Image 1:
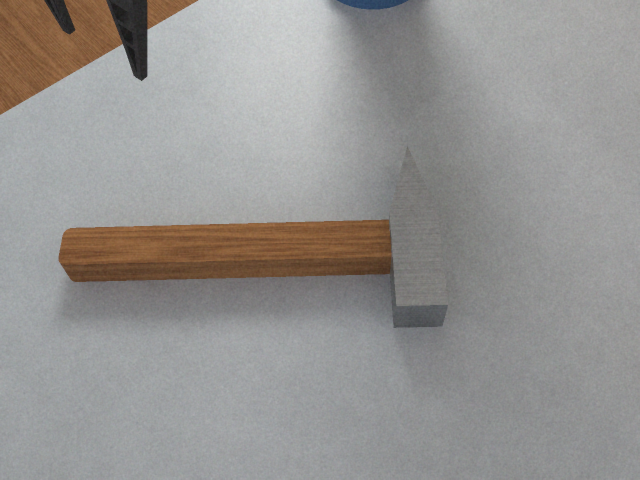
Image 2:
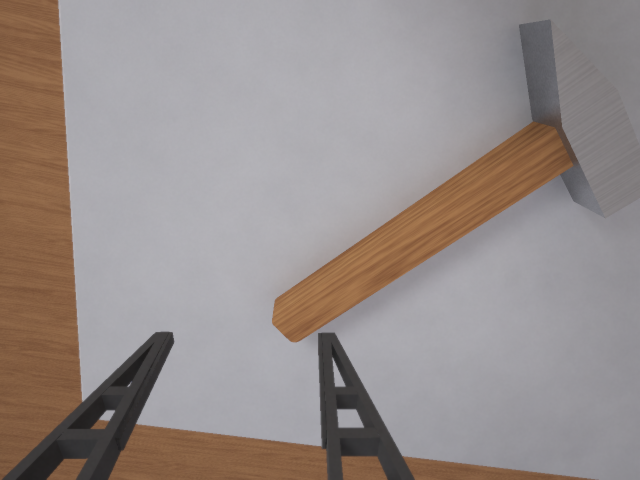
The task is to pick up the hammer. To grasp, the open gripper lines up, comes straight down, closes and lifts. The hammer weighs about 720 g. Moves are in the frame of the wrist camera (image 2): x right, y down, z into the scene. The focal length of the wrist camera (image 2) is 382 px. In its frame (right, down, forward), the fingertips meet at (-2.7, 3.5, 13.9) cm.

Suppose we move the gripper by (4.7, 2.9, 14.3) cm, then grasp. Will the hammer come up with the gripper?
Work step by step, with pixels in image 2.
Open fingertips: (312, 327) and (383, 328)
Their height above the table: 0.8 cm
Way in: a finger hits the hammer at (303, 338).
Answer: No.

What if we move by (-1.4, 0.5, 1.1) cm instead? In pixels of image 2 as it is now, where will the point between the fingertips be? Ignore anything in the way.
(215, 342)

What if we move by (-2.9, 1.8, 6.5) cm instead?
(215, 340)
